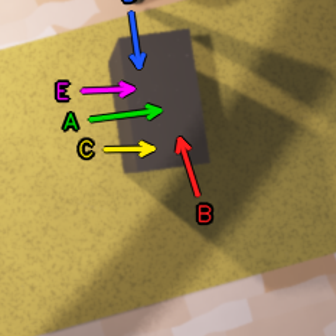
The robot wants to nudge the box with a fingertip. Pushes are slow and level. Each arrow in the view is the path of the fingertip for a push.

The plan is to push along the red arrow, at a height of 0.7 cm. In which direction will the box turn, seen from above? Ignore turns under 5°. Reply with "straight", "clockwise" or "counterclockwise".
counterclockwise
